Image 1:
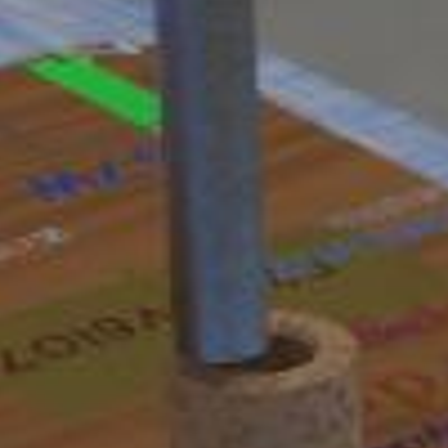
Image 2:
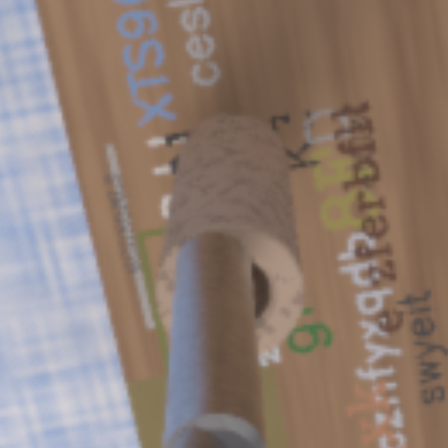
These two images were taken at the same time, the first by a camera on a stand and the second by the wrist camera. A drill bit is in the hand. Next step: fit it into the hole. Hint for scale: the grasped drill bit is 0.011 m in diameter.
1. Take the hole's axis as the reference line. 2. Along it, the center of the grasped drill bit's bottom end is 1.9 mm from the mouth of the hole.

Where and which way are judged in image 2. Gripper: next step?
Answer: Shift the drill bit 2.7 mm right and 5.6 mm to the far side. Then push it straight in.
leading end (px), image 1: [222, 352]
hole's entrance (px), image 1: [260, 349]
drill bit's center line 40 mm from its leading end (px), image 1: [205, 25]
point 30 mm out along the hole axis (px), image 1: [244, 112]
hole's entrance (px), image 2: [230, 295]
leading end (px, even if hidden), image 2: [213, 264]
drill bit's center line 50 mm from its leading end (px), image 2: [215, 438]
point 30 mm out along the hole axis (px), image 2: [228, 384]
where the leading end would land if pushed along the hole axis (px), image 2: [213, 259]
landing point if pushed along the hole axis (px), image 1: [223, 367]
